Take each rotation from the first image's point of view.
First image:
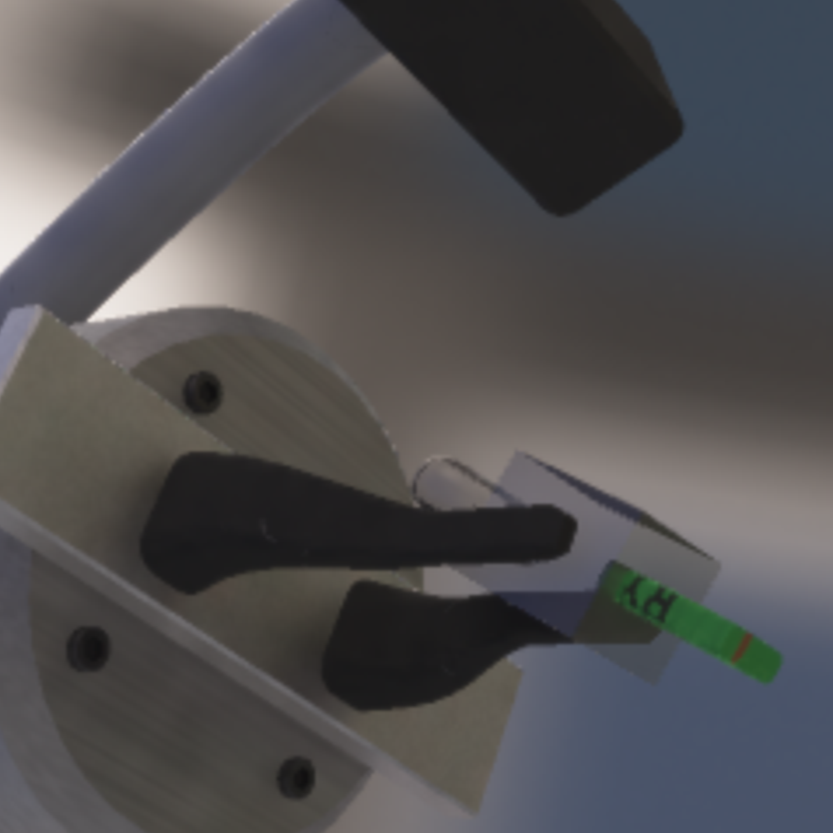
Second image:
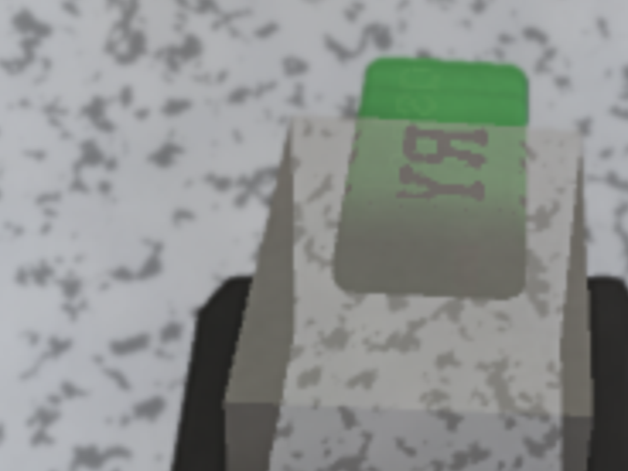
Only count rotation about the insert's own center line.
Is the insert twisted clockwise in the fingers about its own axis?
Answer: No
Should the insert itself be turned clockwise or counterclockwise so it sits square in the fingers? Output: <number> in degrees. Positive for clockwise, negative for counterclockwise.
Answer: 6
